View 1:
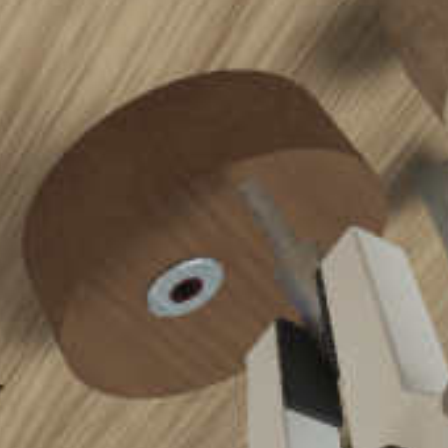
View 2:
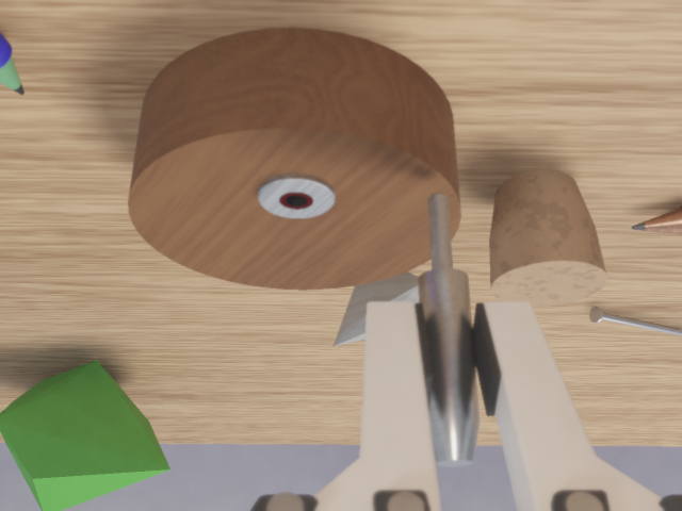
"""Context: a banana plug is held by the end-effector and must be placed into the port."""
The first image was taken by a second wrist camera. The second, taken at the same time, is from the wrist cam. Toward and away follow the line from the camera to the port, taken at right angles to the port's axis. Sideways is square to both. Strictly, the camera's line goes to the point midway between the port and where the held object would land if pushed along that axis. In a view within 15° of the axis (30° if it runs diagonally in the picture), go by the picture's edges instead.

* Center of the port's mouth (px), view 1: [186, 290]
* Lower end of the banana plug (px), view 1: [246, 184]
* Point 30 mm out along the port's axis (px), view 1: [258, 416]
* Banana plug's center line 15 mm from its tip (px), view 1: [289, 248]
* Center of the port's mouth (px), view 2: [296, 200]
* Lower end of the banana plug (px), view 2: [437, 196]
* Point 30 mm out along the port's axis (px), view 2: [292, 337]
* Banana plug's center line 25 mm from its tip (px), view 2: [445, 313]
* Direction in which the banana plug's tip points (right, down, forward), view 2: [0.00, -0.90, 0.44]
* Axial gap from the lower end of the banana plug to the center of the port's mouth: 2.5 mm
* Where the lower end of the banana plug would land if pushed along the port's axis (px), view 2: [437, 185]
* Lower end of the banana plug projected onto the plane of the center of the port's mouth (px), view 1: [240, 175]
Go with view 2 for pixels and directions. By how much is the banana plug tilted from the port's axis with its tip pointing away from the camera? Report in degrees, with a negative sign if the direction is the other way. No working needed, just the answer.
0
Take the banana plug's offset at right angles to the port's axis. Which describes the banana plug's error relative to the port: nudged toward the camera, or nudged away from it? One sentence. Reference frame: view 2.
It's nudged toward the camera.
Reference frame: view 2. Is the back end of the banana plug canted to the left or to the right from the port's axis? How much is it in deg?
0°
